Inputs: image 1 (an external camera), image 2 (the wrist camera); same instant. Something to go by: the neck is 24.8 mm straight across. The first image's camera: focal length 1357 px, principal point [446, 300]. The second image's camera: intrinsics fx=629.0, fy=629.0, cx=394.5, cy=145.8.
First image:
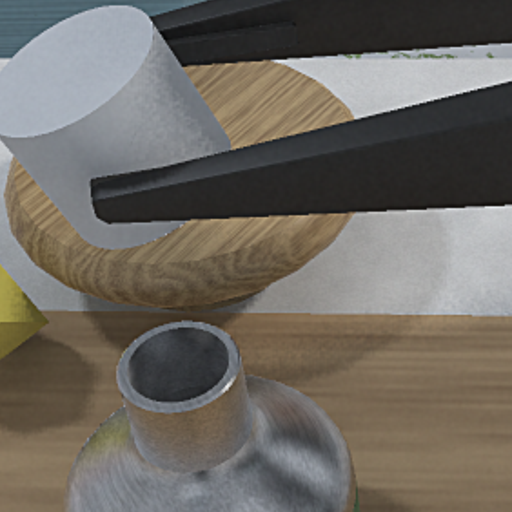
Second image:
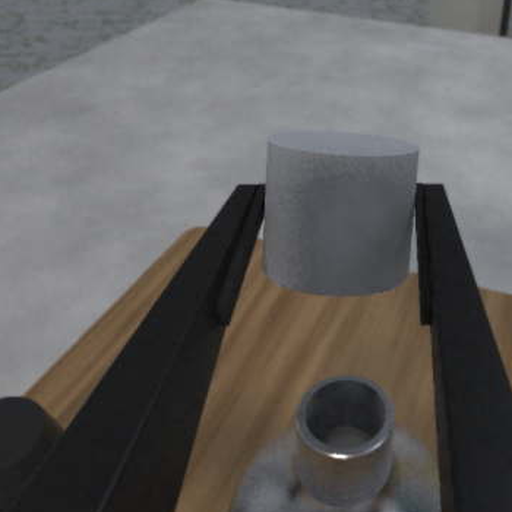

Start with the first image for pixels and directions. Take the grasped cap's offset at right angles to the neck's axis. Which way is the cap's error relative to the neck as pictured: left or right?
Right
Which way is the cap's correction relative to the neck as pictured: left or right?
Left
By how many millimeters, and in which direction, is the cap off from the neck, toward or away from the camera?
3 mm toward the camera
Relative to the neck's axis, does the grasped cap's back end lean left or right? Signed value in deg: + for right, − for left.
-19
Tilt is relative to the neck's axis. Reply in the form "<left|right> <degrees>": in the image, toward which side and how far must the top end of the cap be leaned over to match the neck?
right 19
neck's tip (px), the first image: [178, 364]
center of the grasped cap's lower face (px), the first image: [153, 183]
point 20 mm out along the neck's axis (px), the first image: [160, 293]
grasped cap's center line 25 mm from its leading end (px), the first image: [74, 77]
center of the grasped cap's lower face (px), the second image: [336, 268]
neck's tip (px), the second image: [345, 412]
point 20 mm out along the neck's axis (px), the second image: [347, 354]
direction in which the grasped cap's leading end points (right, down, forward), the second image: [-0.08, 0.99, 0.15]
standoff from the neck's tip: 4.9 cm
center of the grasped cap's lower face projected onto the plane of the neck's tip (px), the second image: [334, 424]
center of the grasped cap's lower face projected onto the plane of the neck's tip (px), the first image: [197, 370]
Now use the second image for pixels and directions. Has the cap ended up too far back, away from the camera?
No
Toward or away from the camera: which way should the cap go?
Away from the camera
